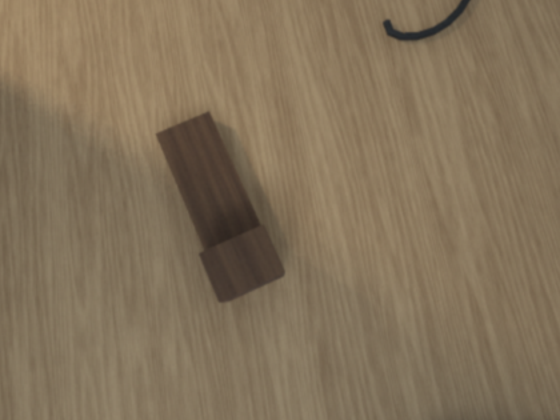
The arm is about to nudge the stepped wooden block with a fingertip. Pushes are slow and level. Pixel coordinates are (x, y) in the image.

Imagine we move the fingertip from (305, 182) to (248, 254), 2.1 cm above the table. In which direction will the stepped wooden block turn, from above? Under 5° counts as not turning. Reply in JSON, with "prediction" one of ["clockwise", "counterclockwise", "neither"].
{"prediction": "clockwise"}
